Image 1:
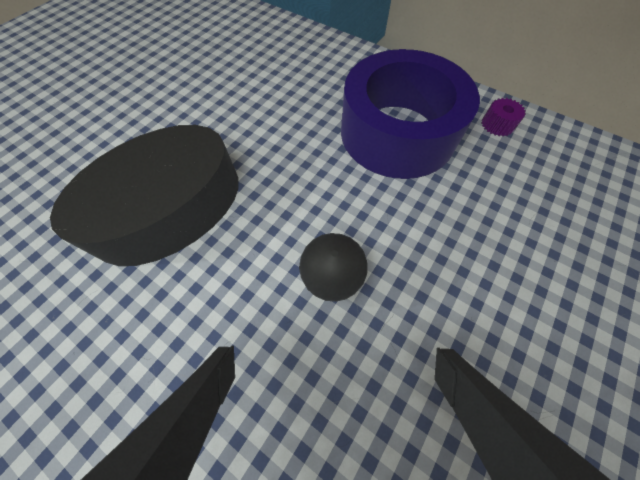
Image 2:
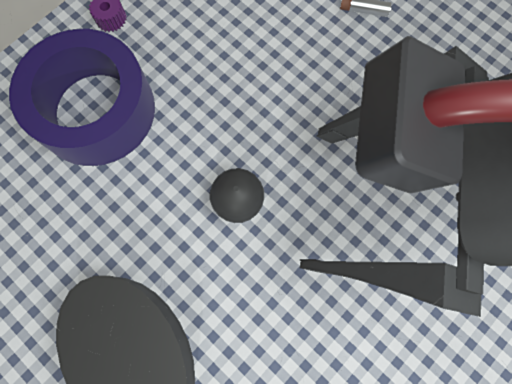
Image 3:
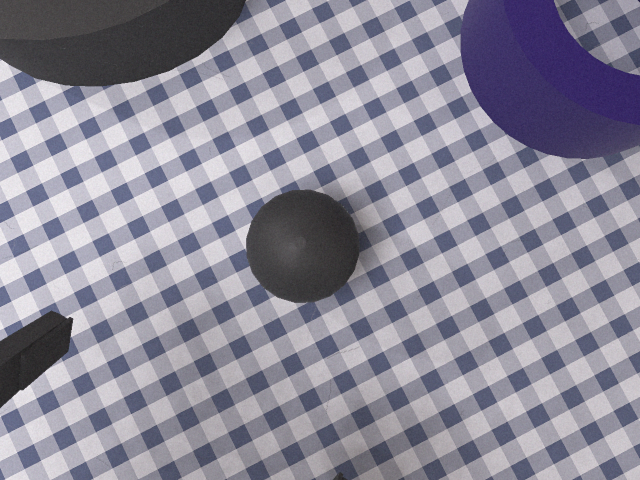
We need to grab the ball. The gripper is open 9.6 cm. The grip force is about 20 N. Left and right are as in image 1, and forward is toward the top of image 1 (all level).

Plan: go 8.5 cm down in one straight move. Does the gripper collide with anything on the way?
Yes
